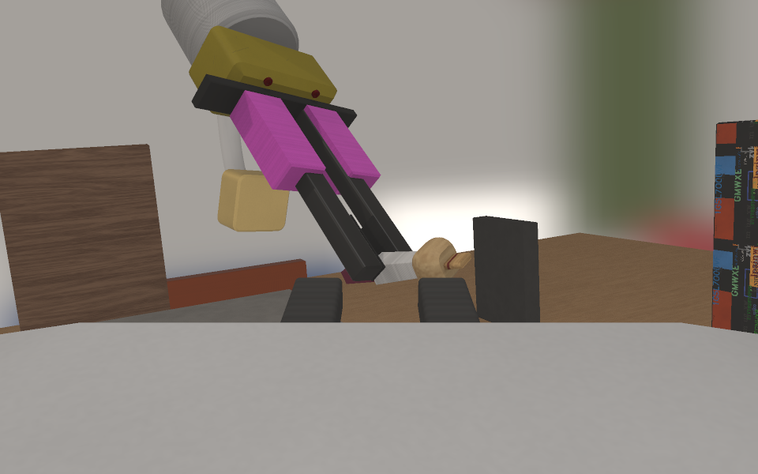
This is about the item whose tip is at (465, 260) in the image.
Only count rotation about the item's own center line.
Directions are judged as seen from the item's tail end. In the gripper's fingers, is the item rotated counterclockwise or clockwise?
clockwise
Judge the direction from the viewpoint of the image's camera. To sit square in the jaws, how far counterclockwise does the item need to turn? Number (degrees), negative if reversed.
-29
